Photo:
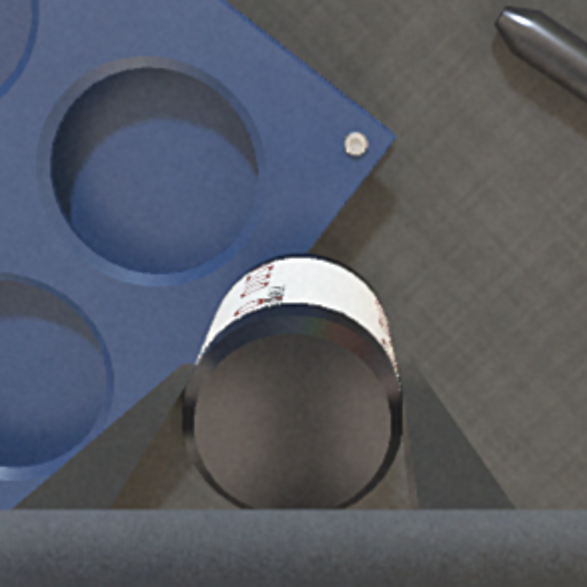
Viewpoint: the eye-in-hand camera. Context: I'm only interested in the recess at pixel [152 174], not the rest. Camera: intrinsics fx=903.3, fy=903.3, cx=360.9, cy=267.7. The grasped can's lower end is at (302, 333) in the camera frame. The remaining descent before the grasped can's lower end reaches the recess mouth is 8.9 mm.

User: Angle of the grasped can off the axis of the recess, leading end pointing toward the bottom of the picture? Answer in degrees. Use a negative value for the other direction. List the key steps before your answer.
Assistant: Leading end at (302, 333)
30 mm back along its center line: (295, 396)
If it were straight, that would be at (291, 391)
The difference has a component of 4.7 px toward the bottom of the picture
At about 6.21 px/mm, that's 4.7 / 6.21 = 0.8 mm
Its rear end leans asin(0.8 / 30) = 2° that way, so its leading end points toward the top of the picture
Answer: -2
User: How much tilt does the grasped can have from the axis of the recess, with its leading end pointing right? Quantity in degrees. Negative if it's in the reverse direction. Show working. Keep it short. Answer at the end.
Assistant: Leading end at (302, 333)
30 mm back along its center line: (295, 396)
If it were straight, that would be at (291, 391)
The difference has a component of 4.0 px right
At about 6.58 px/mm, that's 4.0 / 6.58 = 0.6 mm
Its rear end leans asin(0.6 / 30) = 1° that way, so its leading end points left
Answer: -1
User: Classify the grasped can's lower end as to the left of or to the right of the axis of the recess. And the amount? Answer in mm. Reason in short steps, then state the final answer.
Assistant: Leading end at (302, 333), recess at (152, 174)
Gap along the axis ≈ 8.9 mm
Pushed straight in, it lands at (304, 320)
Its miss has a component of 147.5 px right
Scale that way ≈ 5.26 px/mm
Offset = 147.5 / 5.26 = 28.0 mm
Answer: right, 28.0 mm
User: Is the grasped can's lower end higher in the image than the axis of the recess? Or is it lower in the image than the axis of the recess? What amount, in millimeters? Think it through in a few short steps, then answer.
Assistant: Leading end at (302, 333), recess at (152, 174)
Gap along the axis ≈ 8.9 mm
Pushed straight in, it lands at (304, 320)
Its miss has a component of 146.2 px toward the bottom of the picture
Scale that way ≈ 5.15 px/mm
Offset = 146.2 / 5.15 = 28.4 mm
Answer: lower, 28.4 mm
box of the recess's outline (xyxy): [47, 67, 257, 276]
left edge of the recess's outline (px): (47, 174)
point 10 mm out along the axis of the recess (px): (140, 181)
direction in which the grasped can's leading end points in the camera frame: [-0.03, -0.25, 0.97]
